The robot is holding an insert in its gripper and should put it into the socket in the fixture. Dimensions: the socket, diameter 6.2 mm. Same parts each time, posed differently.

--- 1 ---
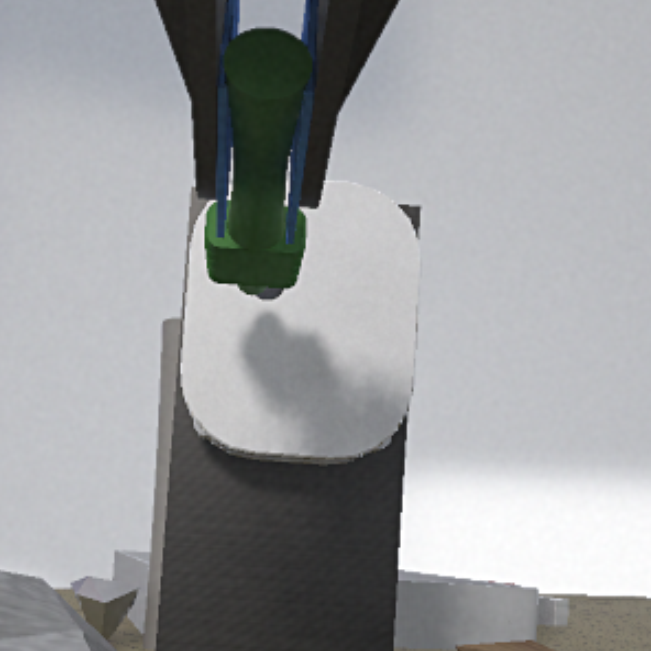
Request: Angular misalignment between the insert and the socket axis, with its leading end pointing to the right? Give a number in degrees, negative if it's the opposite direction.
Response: 0

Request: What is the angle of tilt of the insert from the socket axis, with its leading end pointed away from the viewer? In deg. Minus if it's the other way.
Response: 0

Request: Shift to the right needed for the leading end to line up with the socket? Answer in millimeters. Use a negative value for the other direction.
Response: +2.7
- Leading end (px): (252, 280)
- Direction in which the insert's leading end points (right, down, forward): [-0.04, 0.05, 1.00]

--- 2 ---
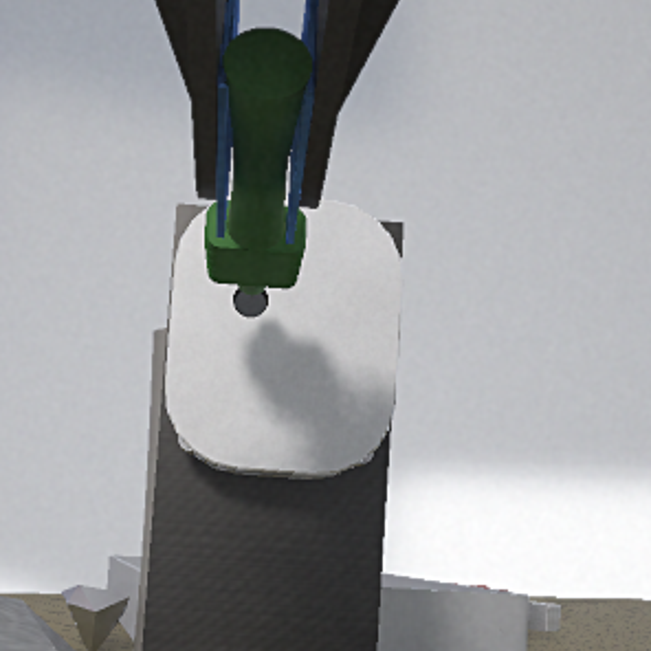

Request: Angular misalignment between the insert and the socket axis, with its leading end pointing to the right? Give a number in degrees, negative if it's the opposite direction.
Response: 0

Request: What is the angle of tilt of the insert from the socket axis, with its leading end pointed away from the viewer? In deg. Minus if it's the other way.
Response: 0

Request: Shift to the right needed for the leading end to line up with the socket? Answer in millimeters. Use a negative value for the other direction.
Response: 0.0
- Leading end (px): (252, 280)
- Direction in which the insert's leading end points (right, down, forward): [-0.04, 0.05, 1.00]

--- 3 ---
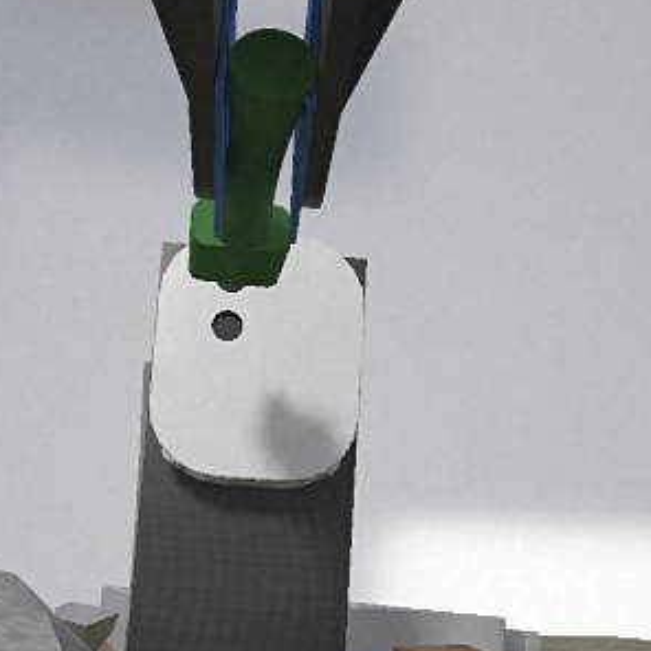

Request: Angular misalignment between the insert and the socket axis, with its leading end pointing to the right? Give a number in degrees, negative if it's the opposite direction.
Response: -4

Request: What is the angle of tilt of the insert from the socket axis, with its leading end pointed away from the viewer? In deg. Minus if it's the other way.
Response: +4

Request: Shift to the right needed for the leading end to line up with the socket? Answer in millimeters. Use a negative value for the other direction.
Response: -0.7
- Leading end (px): (231, 277)
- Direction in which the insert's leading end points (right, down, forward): [-0.11, 0.04, 0.99]

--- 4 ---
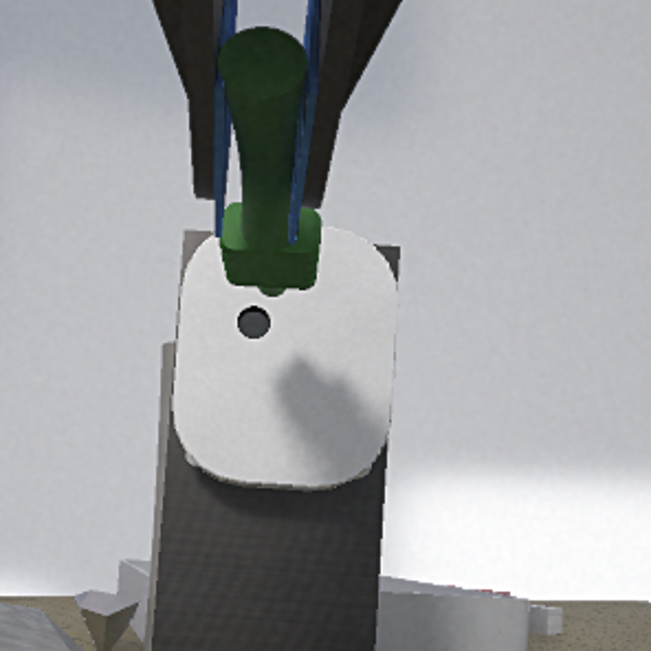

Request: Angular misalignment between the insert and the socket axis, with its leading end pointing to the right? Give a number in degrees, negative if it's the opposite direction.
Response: +3

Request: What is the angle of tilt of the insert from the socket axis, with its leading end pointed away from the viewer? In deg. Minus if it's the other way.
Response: 0

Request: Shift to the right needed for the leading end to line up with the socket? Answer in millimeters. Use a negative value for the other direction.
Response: -2.8
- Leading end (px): (272, 282)
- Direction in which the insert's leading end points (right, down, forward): [0.03, 0.05, 1.00]
